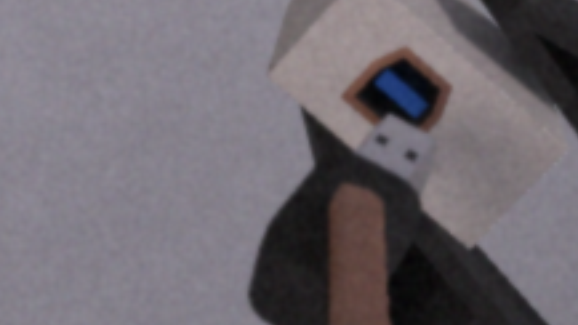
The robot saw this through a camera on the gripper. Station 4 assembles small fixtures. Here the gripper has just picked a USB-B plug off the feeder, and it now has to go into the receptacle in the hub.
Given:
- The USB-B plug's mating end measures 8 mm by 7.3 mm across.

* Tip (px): (401, 151)
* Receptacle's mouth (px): (401, 96)
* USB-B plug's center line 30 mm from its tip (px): (299, 294)
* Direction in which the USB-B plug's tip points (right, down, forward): [0.37, -0.27, 0.89]
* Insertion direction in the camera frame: [0.06, -0.18, 0.98]
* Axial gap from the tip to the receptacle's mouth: 10.6 mm
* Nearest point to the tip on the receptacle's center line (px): (401, 127)
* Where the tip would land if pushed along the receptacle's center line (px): (401, 118)
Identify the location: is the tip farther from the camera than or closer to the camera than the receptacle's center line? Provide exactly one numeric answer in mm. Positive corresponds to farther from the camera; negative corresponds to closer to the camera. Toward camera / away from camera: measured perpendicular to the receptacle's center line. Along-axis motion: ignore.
+2.8
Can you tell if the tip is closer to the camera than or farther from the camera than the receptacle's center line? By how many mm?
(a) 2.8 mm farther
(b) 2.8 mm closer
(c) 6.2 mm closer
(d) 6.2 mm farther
a
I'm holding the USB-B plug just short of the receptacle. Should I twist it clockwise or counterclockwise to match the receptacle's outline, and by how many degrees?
Clockwise, 19.5 degrees.
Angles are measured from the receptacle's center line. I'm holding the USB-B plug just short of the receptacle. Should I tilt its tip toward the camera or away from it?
Away from the camera.
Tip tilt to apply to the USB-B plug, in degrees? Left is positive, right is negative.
+17.9°
